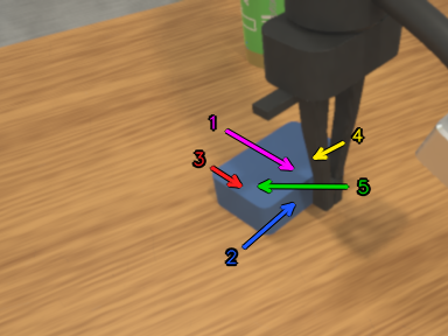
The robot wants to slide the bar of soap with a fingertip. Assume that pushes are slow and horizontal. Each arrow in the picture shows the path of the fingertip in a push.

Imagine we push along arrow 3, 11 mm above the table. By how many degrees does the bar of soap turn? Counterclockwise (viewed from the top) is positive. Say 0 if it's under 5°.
14
